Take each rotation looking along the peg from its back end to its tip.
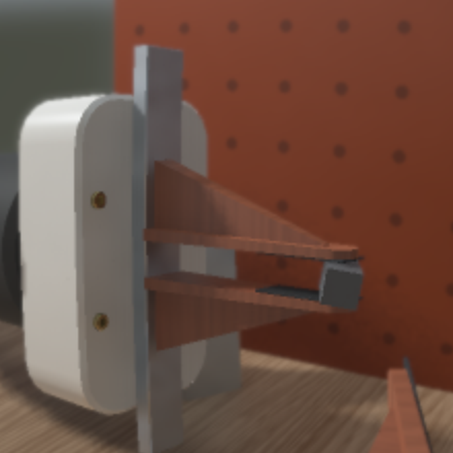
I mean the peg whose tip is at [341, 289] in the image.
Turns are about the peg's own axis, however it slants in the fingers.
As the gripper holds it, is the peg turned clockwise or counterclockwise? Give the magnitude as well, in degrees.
Counterclockwise, 9°
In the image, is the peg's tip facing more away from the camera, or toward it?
Toward
